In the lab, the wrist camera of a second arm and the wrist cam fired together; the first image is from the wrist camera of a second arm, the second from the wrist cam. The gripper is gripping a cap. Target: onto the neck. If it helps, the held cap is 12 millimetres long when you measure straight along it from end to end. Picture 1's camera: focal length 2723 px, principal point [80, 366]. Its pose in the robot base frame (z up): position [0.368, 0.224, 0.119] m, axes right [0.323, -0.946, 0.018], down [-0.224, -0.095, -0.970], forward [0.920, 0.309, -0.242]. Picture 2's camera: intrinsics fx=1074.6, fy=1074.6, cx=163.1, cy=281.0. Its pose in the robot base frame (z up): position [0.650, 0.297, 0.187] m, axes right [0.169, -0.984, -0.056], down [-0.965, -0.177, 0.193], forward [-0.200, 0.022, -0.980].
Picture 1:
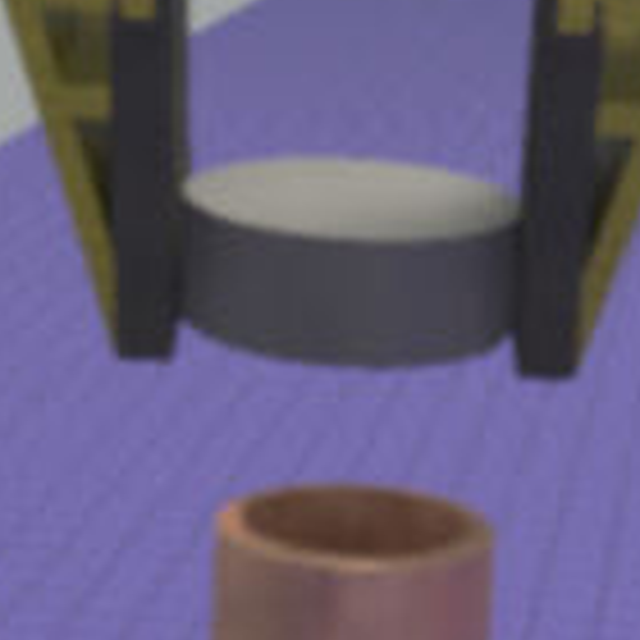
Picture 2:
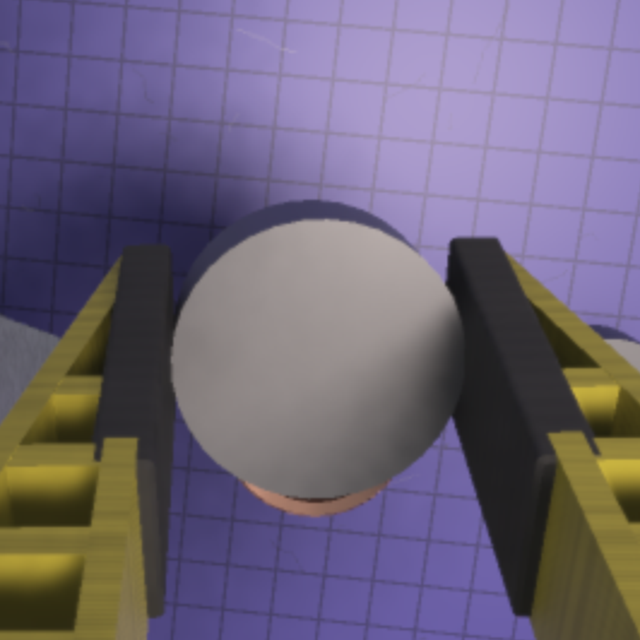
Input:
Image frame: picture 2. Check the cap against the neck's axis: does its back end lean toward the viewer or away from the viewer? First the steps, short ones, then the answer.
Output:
If it were straight, the cap would be seen about 14° from end-on
It's seen about 18° from end-on
Its back end leans 18 - 14 = 4° away from the viewer, so its leading end points toward the viewer
So: Away

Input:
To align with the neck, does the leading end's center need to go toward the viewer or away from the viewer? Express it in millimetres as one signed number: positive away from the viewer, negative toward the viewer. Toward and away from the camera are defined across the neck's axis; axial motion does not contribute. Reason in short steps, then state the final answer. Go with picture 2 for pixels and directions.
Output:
Picture 2: leading end at [306, 330], neck at [315, 430]
Picture 1: leading end at [344, 320], neck at [354, 520]
Let g be the gap along the axis, d the offset away from picture 2's camera, and s the offset to the right in picture 2
s ≈ 2.3 mm
In picture 2 it looks -11.8 mm out along the axis: 0.33 g + 0.94 d - 0.02 s = -11.8
In picture 1 it looks 19.4 mm out along the axis: 0.96 g - 0.29 d + 0.07 s = 19.4
Solving: g = 14.7 mm, d = -17.7 mm
So: +17.7
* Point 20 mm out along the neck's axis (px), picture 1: [364, 309]
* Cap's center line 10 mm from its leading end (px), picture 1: [351, 220]
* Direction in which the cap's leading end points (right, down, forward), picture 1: [-0.04, 0.95, 0.30]
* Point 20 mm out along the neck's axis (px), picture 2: [329, 485]
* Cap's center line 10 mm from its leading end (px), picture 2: [315, 356]
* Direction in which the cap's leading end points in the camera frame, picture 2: [0.03, -0.25, 0.97]
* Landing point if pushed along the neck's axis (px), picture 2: [298, 304]
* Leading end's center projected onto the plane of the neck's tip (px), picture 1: [338, 466]

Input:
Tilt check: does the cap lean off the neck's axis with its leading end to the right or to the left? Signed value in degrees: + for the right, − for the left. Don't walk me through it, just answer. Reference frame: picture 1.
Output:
-1
